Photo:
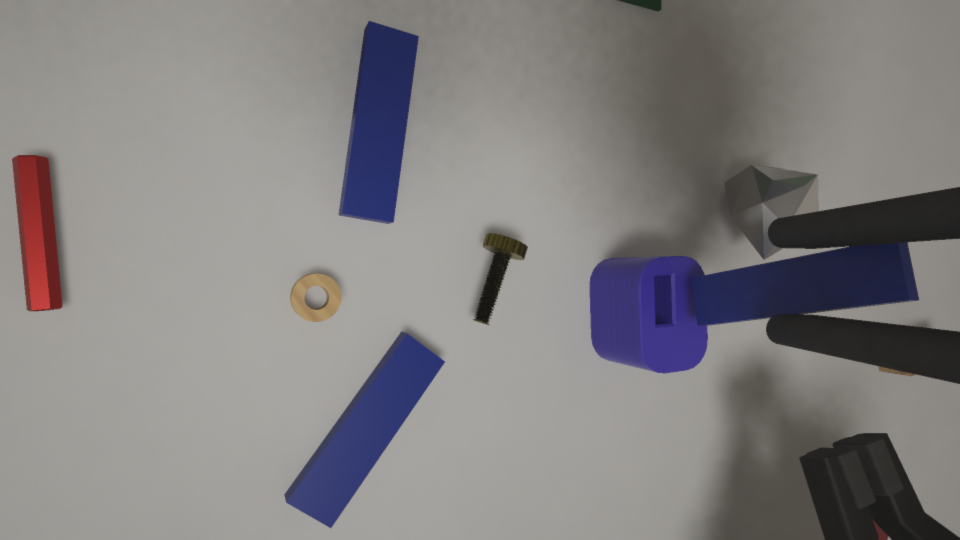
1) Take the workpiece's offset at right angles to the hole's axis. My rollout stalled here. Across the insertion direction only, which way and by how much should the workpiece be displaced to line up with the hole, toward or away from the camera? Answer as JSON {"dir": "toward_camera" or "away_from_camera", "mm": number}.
{"dir": "toward_camera", "mm": 10}

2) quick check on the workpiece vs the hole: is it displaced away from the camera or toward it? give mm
away from the camera, 10 mm

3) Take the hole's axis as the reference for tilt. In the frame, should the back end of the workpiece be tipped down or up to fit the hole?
down

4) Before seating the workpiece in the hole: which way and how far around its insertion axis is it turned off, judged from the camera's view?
clockwise 3.6°

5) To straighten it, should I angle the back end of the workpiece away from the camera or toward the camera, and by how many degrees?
Toward the camera, 12.5 degrees
